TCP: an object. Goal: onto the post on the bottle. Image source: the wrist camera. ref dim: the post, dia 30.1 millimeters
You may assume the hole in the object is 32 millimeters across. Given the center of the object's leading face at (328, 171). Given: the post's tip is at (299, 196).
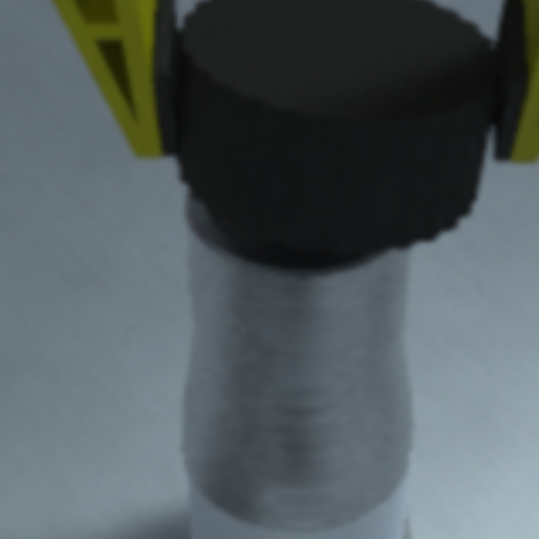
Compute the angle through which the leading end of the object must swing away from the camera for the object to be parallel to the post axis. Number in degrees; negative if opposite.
8

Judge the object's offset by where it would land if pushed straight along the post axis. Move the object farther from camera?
Yes

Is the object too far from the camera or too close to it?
Too close to the camera, by 5.9 mm.
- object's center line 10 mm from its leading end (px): (336, 92)
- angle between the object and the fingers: 25°
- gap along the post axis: 8.1 mm
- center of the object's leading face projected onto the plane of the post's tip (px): (326, 226)
